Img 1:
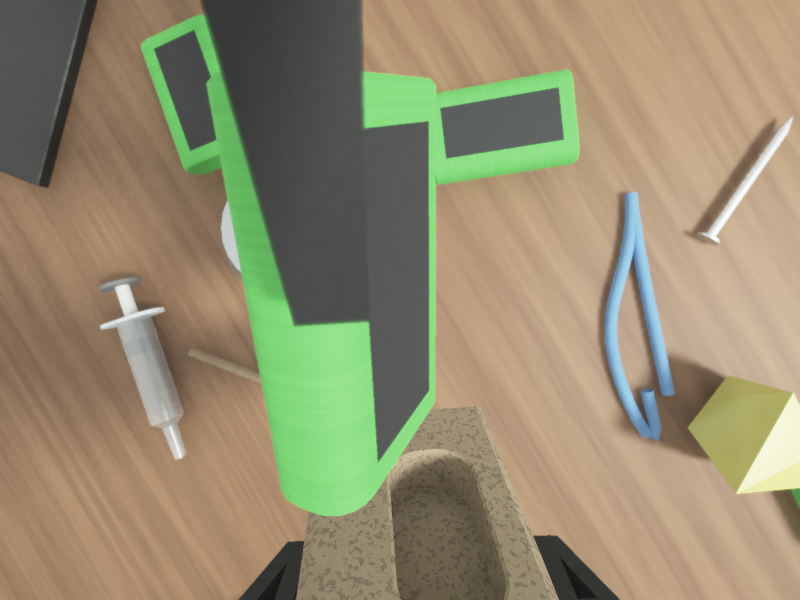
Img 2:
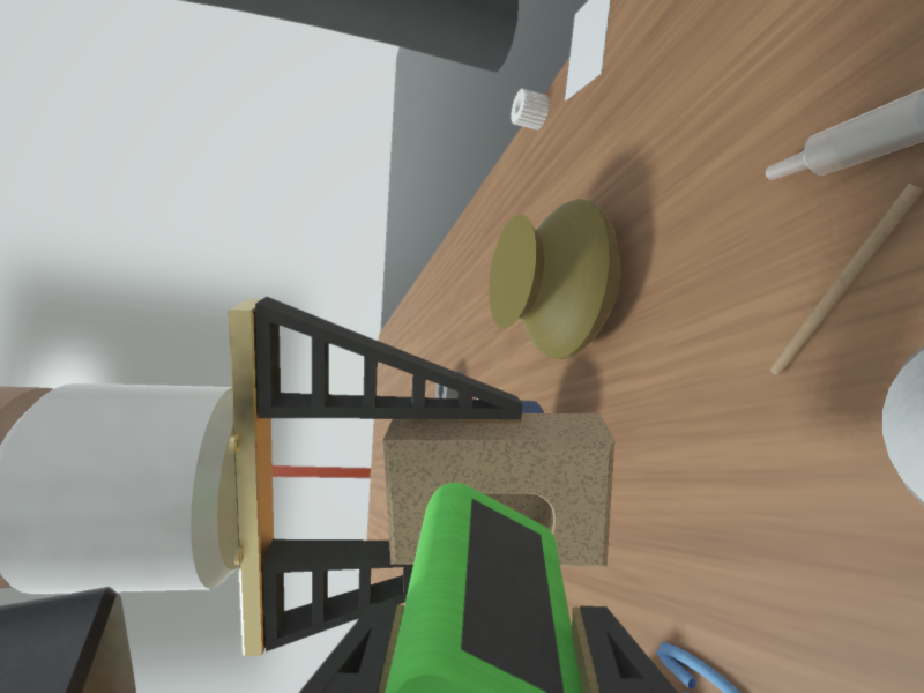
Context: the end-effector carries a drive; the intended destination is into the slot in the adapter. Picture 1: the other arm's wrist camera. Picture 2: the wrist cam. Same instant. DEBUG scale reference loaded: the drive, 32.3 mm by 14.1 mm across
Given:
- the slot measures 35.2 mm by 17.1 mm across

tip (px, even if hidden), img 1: (367, 436)
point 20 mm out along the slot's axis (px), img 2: (491, 569)
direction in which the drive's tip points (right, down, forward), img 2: [0.06, -0.26, 0.96]
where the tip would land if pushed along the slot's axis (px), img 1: (373, 526)

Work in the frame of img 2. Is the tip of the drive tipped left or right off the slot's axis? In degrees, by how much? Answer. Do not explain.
right, 0.8°

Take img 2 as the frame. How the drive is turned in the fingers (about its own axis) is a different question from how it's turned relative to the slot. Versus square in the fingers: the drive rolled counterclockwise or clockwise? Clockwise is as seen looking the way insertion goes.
clockwise

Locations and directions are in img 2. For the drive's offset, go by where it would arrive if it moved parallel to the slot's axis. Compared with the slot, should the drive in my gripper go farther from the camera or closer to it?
It should go farther from the camera.

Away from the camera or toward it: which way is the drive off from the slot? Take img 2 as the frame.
toward

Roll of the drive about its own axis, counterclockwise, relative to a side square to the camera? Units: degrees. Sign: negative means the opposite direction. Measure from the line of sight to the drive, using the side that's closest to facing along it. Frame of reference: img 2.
-29.6
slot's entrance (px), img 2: (490, 521)
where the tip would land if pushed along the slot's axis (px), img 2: (490, 483)
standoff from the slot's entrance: 20 mm

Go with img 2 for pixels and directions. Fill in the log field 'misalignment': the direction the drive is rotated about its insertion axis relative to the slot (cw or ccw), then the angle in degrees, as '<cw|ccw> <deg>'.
cw 30.2

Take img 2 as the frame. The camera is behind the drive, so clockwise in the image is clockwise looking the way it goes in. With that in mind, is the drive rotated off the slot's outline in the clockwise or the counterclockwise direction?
It's rotated off in the clockwise direction.
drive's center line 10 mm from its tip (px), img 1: (363, 383)
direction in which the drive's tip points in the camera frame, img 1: [0.03, 0.92, 0.40]
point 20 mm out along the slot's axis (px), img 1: (441, 430)
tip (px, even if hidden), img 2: (491, 526)
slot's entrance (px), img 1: (440, 520)
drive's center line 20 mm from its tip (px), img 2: (490, 585)
